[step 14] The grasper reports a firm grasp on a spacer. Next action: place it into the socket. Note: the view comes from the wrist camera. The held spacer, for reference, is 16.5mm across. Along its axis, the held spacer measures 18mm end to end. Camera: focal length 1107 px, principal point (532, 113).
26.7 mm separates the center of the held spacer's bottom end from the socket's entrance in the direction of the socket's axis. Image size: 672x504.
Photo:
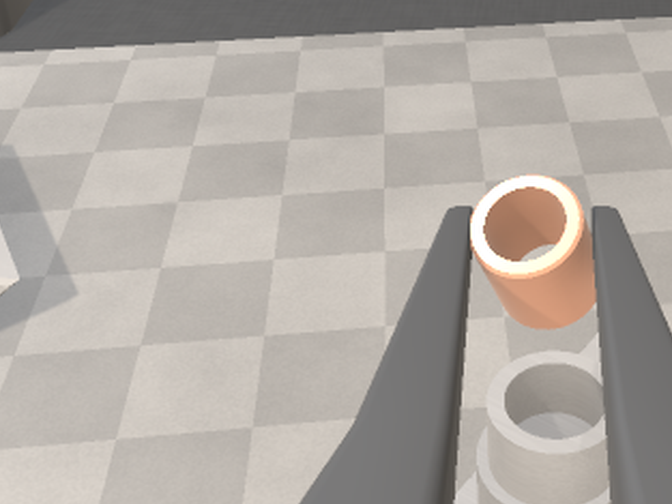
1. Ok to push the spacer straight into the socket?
Not yet. Swing the spacer's top 12° to the right and 23° away from the viewer, pivoting on its lower end. Move the spacer 1.0 mm to the right and 0.9 mm away from the viewer. Then push it straight in.
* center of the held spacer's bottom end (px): (550, 279)
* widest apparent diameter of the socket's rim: 102 px
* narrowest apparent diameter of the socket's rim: 76 px
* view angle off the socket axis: 44°
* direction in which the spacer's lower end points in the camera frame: [0.21, 0.56, 0.80]
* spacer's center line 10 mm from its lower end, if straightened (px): (550, 227)
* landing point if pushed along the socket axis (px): (548, 403)
